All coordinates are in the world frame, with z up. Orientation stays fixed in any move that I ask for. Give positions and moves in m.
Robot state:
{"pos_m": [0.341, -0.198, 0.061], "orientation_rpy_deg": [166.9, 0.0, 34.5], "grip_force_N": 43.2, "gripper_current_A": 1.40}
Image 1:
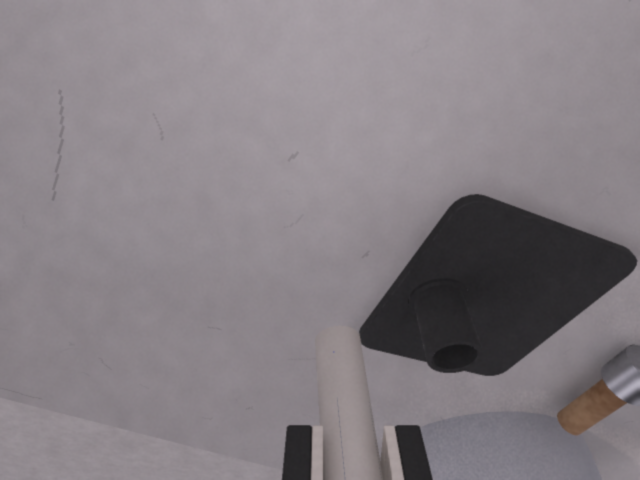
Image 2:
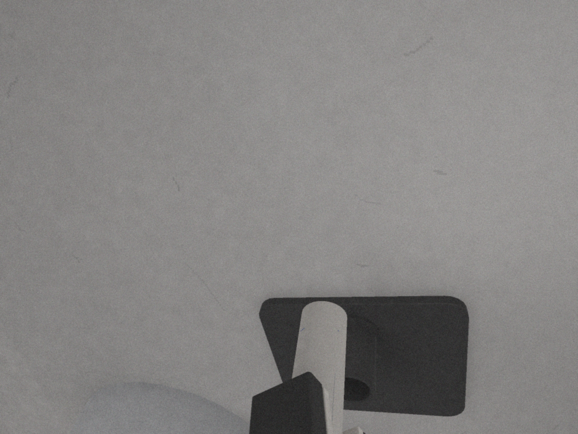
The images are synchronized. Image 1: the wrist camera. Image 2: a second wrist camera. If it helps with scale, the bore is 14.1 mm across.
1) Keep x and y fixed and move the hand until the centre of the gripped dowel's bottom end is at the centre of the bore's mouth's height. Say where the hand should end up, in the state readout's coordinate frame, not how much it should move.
[0.341, -0.198, 0.059]
